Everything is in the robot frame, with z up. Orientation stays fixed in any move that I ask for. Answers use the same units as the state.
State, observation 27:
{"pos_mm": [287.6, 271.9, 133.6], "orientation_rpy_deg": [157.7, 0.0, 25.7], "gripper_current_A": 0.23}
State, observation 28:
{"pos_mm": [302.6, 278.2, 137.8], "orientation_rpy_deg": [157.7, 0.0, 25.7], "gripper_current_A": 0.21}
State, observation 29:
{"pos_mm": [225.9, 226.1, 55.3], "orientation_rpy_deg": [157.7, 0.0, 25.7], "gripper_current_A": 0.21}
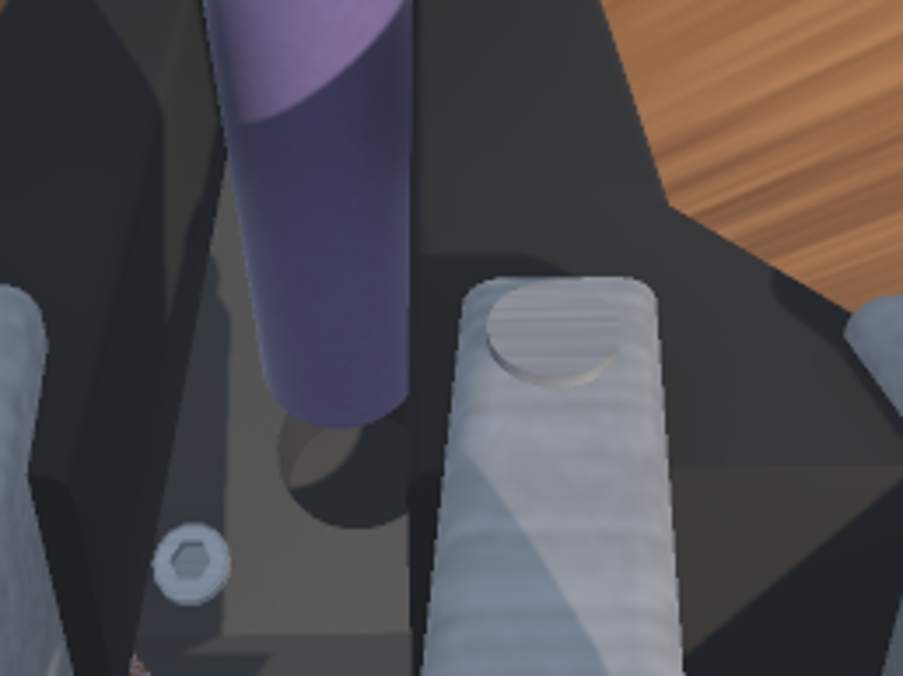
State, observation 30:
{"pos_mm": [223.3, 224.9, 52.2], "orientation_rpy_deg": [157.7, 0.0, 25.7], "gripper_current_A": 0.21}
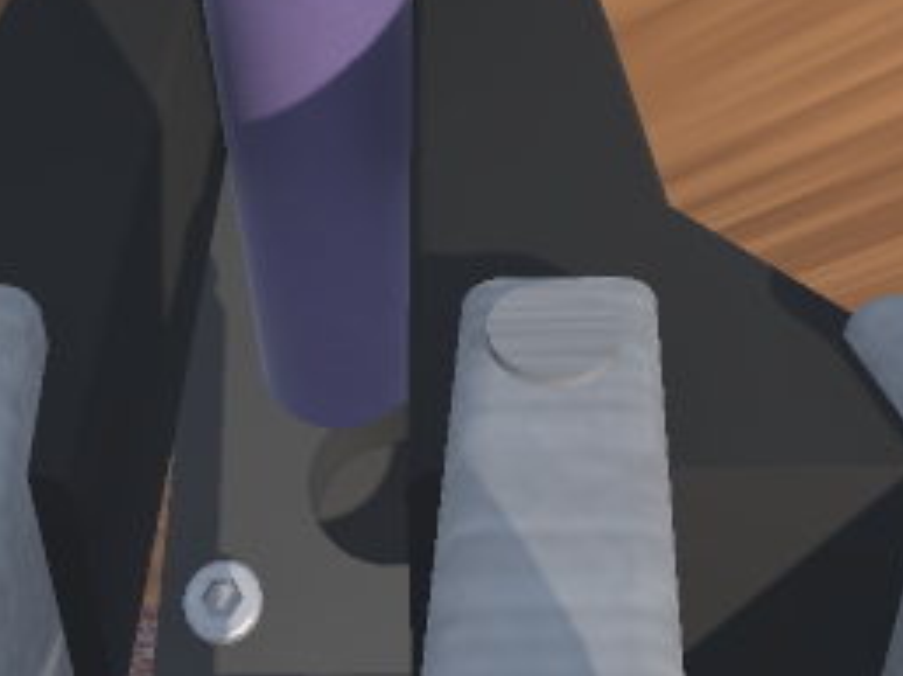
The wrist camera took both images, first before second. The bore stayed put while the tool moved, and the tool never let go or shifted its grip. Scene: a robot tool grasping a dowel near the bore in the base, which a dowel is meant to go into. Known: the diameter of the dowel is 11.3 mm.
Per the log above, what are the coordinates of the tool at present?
[223.3, 224.9, 52.2]
